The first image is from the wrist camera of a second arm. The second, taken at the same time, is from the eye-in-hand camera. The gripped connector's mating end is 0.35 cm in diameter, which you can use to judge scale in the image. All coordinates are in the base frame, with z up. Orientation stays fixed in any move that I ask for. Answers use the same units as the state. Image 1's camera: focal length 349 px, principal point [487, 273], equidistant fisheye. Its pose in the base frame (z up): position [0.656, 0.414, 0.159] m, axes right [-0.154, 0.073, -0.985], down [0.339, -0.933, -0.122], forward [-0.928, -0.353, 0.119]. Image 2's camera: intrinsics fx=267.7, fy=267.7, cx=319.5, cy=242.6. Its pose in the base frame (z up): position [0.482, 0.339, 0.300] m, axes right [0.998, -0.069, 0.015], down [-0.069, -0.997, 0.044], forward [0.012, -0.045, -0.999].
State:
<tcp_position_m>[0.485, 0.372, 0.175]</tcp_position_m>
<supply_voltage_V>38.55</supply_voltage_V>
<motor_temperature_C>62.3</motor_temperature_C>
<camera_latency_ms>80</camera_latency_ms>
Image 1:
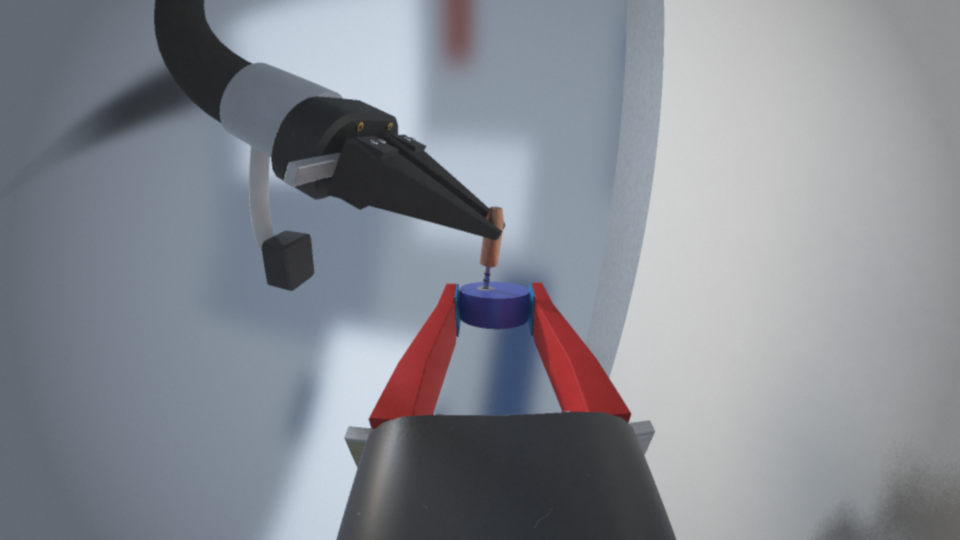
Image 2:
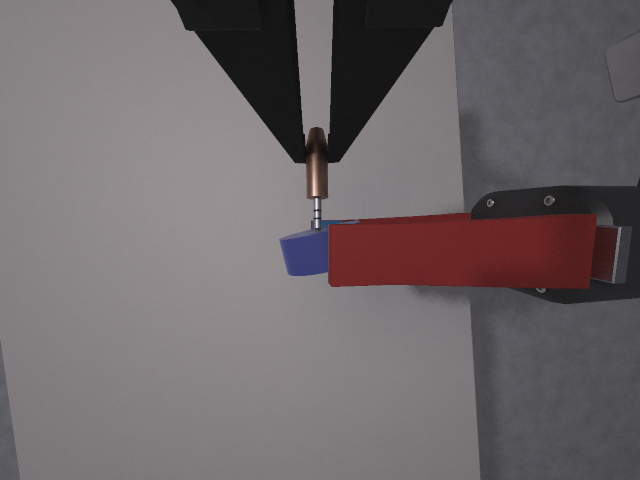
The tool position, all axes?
[0.485, 0.372, 0.175]
